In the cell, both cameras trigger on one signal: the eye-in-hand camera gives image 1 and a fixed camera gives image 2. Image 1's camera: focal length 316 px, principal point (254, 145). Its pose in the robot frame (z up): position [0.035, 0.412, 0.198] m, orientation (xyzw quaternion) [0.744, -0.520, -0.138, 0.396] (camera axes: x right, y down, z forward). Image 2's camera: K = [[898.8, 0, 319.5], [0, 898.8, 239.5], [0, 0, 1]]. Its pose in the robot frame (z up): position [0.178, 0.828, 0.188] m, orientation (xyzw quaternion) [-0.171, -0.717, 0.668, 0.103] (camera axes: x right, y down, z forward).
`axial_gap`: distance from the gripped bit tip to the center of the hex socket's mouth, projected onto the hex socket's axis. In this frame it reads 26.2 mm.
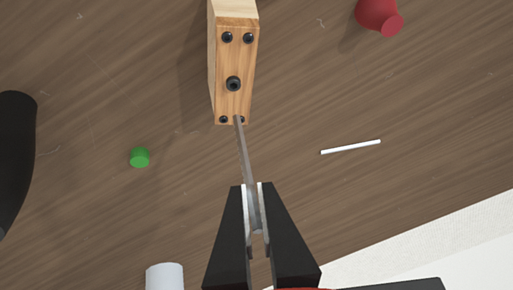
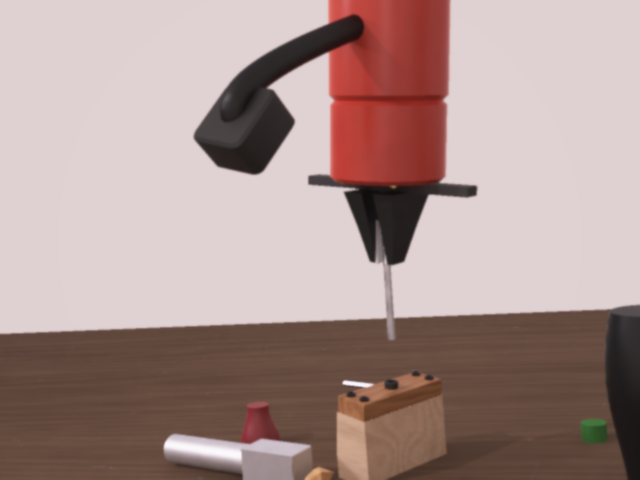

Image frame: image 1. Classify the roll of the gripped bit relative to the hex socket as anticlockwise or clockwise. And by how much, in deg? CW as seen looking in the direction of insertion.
Unclear from this view: somewhere between 9° clockwise and 28° anticlockwise. A closer look or another angle would help.
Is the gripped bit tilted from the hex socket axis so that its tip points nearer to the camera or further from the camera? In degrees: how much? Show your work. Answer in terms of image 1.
If it were straight, the gripped bit would be seen about 43° from end-on
It's seen about 41° from end-on
Its rear end leans 43 - 41 = 2° nearer to the camera, so its tip points further from the camera
=> further, 2°
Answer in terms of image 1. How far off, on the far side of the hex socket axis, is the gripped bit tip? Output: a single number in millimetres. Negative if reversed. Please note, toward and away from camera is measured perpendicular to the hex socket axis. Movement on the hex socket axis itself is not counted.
-0.1
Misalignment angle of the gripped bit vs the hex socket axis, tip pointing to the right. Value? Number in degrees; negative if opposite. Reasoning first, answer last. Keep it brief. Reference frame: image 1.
Tip at (236, 116)
50 mm back along its center line: (251, 196)
If it were straight, that would be at (243, 199)
The difference has a component of 8.1 px to the right
At about 2.45 px/mm, that's 8.1 / 2.45 = 3.3 mm
Its rear end leans asin(3.3 / 50) = 4° that way, so its tip points to the left
=> -4
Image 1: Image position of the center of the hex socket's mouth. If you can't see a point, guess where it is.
(233, 86)
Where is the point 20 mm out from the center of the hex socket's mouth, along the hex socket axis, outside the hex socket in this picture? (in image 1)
(235, 109)
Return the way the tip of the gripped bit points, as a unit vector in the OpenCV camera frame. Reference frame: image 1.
[-0.16, -0.71, 0.69]
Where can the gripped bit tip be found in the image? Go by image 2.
(391, 339)
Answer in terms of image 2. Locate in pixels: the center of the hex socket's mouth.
(391, 381)
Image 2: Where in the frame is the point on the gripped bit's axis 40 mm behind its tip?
(387, 274)
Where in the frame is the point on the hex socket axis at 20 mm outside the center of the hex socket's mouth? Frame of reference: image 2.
(391, 349)
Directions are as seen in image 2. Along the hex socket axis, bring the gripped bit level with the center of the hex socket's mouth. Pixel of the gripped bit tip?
(391, 381)
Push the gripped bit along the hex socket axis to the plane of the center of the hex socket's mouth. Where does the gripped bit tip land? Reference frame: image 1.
(233, 85)
